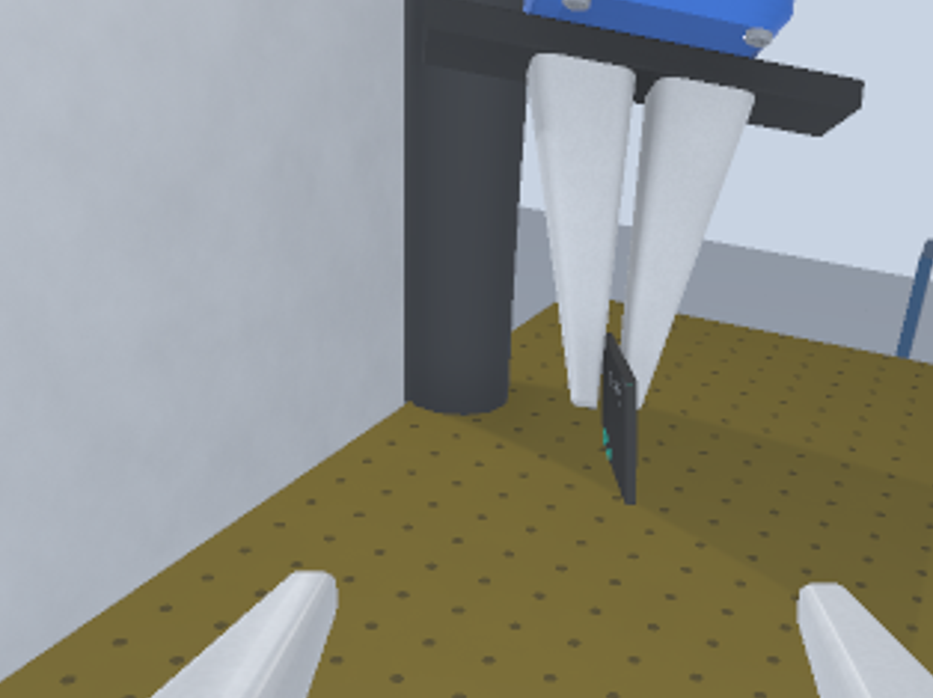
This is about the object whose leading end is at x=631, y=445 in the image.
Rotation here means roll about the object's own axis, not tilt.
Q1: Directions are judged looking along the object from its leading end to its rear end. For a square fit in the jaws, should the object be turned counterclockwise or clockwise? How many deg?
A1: 10° clockwise
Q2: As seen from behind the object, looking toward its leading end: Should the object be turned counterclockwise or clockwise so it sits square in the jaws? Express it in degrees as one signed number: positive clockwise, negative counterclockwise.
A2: -10
